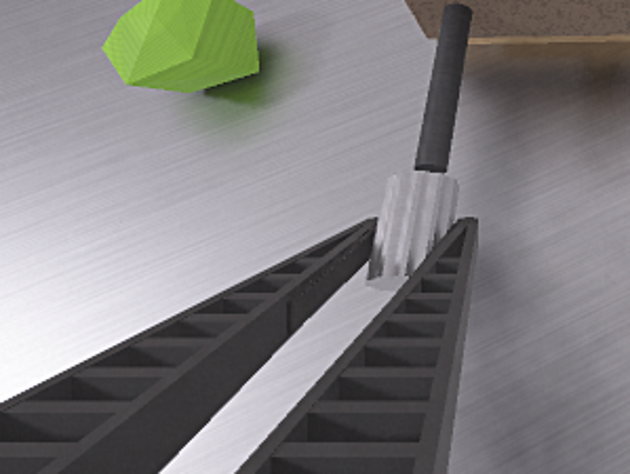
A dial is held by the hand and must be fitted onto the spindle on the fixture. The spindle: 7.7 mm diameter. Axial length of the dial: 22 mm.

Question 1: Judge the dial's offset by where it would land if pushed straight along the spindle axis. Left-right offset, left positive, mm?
1.1 mm

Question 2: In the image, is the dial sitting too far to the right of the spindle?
No
